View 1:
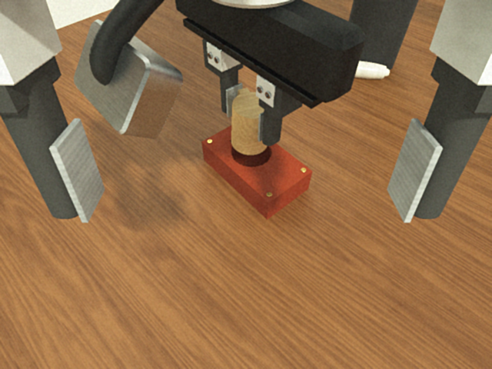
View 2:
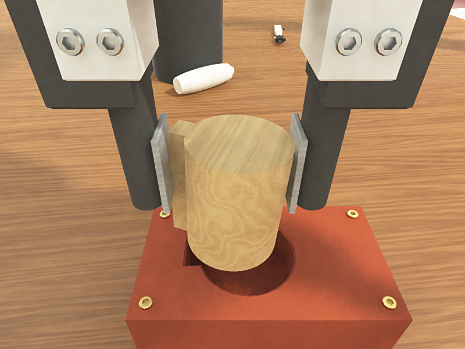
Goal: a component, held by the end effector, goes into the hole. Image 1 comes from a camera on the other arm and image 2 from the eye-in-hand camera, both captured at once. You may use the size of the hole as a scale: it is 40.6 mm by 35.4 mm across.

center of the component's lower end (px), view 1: (249, 141)
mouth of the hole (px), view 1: (251, 151)
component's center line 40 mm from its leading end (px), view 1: (252, 105)
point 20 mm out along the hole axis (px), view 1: (251, 135)
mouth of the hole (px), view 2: (246, 251)
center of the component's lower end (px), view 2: (231, 234)
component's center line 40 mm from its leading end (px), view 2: (239, 142)
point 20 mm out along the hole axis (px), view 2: (248, 214)
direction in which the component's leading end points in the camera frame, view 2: [-0.05, 0.79, 0.61]
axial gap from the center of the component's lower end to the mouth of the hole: 6.7 mm
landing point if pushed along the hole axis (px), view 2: (231, 245)
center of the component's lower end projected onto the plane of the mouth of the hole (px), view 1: (249, 146)
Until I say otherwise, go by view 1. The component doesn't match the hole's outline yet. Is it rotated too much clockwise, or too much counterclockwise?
It's rotated too much clockwise.
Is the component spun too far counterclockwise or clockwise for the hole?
Clockwise
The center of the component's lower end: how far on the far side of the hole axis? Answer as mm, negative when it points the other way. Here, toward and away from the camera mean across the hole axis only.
+6.1
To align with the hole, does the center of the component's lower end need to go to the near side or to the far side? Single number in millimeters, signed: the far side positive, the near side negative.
-6.1
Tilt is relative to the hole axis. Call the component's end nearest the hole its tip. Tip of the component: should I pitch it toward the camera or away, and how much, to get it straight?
Toward, 1.6°
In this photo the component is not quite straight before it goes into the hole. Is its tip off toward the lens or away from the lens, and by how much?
Away from the lens, 1.6°
